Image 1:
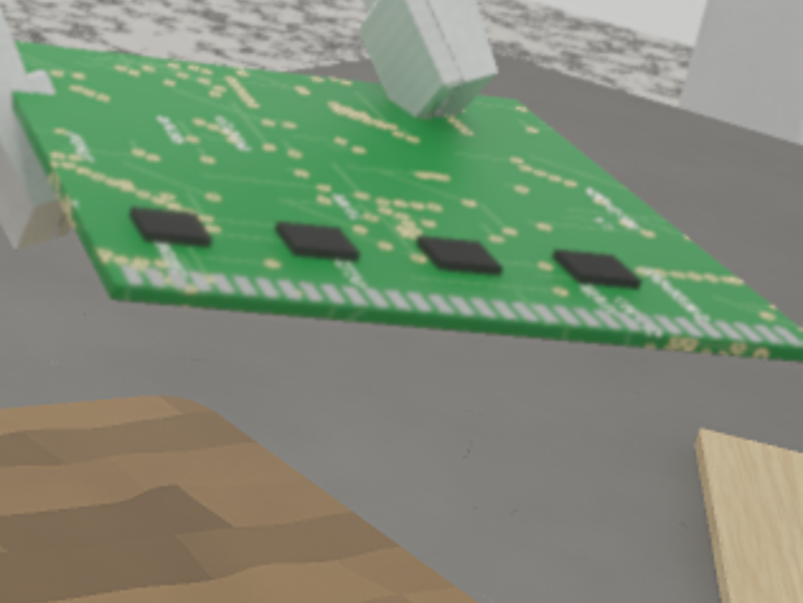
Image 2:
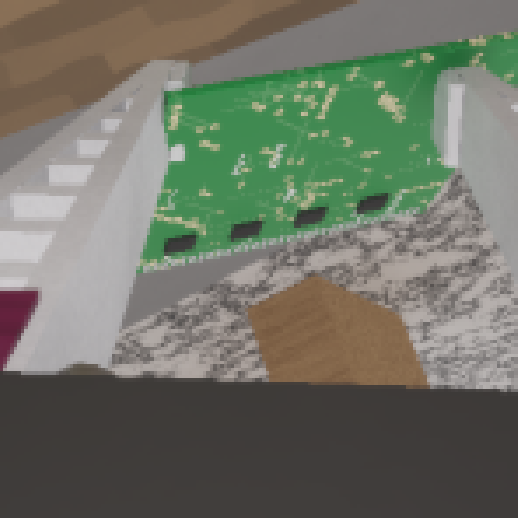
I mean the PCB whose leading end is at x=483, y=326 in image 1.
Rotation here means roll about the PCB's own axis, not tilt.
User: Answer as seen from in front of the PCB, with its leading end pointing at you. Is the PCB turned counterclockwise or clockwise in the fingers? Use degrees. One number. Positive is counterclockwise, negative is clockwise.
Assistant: -18.7
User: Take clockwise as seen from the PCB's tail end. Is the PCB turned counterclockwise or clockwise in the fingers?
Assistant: counterclockwise
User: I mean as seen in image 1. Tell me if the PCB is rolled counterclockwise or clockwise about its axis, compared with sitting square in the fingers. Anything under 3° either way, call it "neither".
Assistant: clockwise
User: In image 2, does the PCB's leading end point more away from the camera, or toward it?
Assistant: away
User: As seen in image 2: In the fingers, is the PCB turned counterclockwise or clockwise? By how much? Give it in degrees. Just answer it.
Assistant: 18.7° counterclockwise
